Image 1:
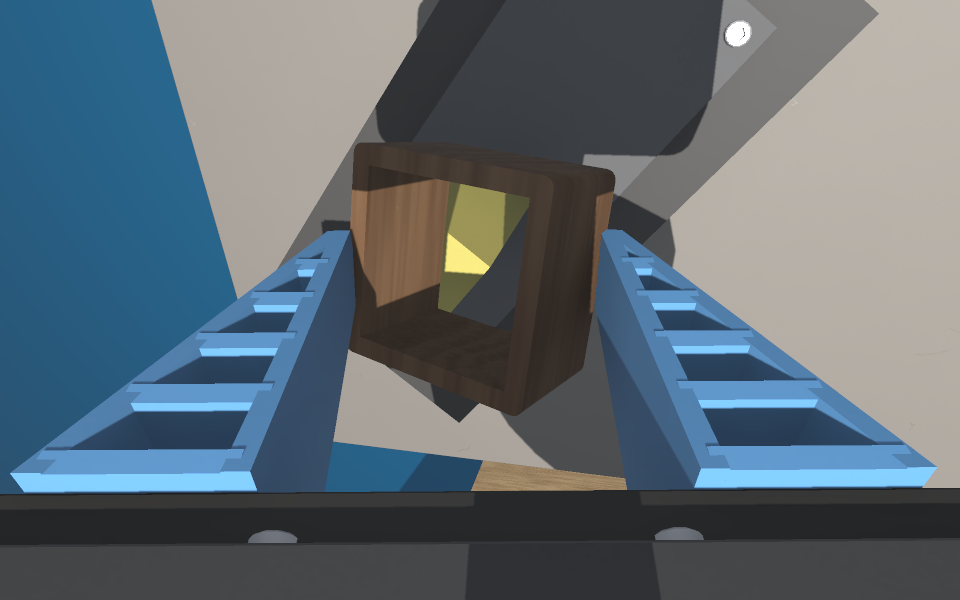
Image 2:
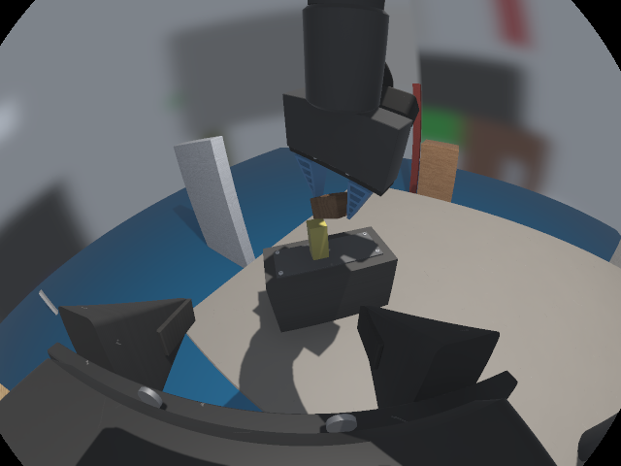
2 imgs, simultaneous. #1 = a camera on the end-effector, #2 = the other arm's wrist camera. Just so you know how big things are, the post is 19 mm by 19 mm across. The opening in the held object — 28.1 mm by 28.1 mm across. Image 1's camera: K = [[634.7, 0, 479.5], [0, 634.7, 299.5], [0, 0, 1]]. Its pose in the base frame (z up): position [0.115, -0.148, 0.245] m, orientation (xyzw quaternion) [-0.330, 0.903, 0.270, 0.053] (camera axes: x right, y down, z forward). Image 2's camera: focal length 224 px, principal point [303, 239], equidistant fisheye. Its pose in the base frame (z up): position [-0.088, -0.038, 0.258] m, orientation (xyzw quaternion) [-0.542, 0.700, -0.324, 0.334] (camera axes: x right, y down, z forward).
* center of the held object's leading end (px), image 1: [508, 254]
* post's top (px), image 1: [427, 268]
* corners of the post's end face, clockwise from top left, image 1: [415, 206], [490, 267], [439, 326], [369, 270]
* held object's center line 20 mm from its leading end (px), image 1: [441, 273]
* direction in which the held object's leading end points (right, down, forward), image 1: [0.54, -0.20, 0.81]
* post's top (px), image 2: [316, 223]
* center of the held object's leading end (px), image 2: [336, 215]
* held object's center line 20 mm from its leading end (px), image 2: [332, 196]
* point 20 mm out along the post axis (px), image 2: [314, 206]
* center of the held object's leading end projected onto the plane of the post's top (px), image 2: [336, 224]
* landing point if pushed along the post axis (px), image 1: [522, 231]
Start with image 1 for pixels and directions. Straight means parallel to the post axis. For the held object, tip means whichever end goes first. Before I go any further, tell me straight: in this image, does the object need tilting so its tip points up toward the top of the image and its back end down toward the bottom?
Yes
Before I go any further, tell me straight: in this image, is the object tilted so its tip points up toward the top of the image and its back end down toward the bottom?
No
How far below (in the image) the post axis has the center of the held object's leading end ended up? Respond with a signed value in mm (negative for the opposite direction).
-10.3
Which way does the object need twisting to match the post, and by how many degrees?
Clockwise, 35°
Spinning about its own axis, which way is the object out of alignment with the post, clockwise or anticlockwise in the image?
It's out anticlockwise.
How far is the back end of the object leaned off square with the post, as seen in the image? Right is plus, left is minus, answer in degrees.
-17°
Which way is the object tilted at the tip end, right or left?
Right
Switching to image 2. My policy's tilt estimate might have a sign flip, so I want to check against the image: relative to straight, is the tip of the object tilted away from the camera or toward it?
The tip is tilted toward the camera.
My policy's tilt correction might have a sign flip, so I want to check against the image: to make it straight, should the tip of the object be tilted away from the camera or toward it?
The tip should be tilted away from the camera.
